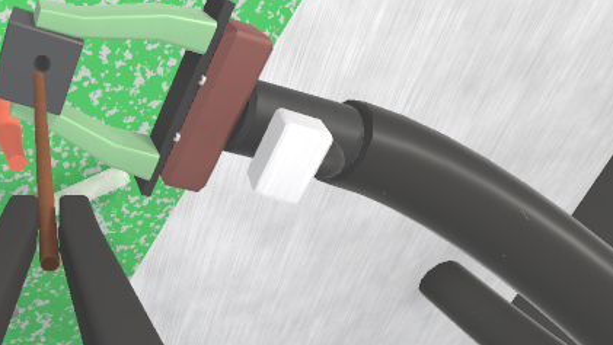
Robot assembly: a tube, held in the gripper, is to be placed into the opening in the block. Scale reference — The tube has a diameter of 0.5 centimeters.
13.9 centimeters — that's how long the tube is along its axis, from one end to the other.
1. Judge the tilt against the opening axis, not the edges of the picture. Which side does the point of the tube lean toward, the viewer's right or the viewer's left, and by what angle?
The viewer's left, 3°
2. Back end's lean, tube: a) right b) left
a
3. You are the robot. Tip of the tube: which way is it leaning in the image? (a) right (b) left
b
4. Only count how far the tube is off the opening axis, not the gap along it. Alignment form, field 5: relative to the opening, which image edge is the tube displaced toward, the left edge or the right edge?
Left edge
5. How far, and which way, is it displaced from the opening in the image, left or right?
1.1 mm left
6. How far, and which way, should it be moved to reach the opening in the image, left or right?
1.1 mm right
